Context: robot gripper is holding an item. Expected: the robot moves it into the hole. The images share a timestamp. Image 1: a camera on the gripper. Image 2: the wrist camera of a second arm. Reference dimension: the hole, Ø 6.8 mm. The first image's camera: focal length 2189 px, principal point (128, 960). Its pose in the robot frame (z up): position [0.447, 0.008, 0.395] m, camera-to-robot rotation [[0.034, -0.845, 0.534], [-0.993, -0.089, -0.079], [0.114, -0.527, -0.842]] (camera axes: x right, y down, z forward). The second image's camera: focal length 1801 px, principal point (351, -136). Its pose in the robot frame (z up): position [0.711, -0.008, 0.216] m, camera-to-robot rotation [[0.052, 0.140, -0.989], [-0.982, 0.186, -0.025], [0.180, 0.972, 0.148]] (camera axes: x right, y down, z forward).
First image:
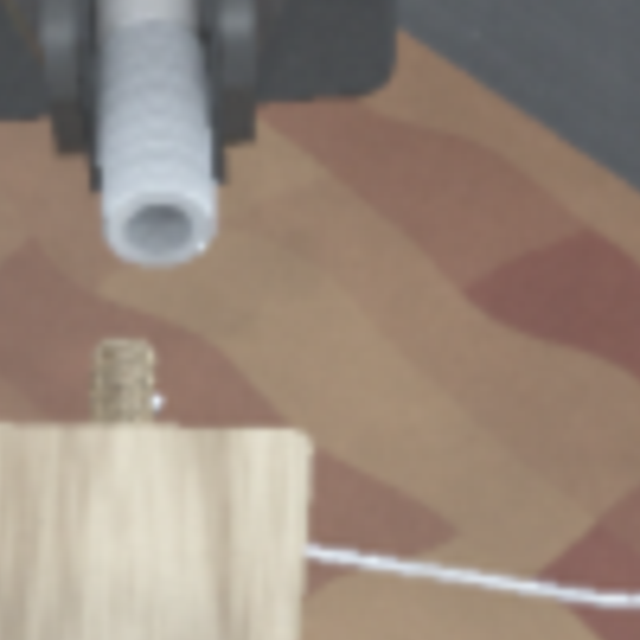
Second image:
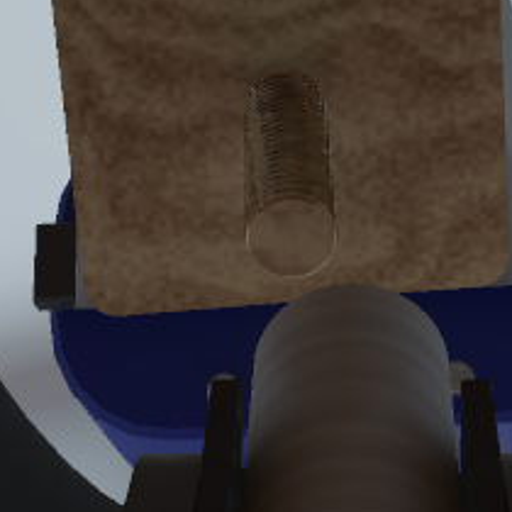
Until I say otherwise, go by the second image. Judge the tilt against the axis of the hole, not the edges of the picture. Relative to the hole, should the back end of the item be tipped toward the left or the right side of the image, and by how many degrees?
Toward the right side, 3.1 degrees
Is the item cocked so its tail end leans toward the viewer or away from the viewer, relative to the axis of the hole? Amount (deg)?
0.0°
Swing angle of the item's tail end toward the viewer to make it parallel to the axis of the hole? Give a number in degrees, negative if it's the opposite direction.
0.0
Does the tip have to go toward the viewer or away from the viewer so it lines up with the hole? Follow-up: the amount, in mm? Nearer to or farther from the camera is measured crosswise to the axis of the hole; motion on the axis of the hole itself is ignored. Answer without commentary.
0.4 mm toward
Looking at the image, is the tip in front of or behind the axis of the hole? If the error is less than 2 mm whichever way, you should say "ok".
ok
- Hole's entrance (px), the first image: (159, 229)
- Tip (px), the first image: (123, 357)
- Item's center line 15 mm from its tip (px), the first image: (118, 492)
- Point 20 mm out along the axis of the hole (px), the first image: (166, 399)
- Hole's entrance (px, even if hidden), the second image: (351, 366)
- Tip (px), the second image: (291, 238)
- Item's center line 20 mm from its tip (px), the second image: (285, 107)
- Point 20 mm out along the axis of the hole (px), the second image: (351, 198)
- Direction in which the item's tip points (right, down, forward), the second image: [0.05, 0.28, -0.96]
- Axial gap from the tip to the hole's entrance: 15.0 mm
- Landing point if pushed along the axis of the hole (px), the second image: (283, 370)
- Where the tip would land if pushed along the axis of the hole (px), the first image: (119, 230)
